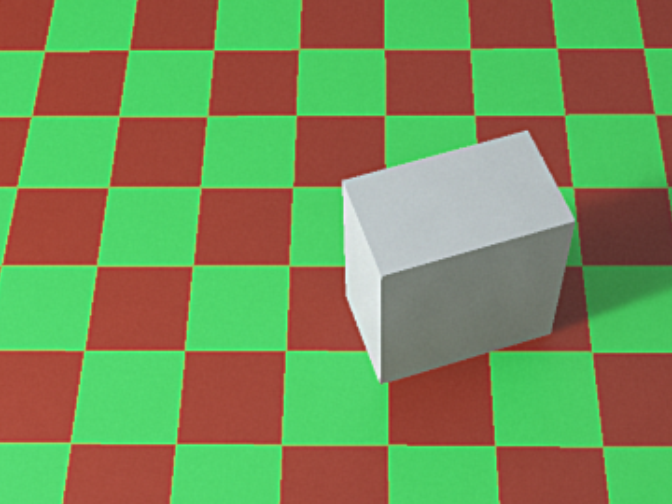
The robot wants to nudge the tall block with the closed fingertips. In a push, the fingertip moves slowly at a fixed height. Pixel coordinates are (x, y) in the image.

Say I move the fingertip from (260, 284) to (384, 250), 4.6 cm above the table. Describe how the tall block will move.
It slides along with almost no turn.
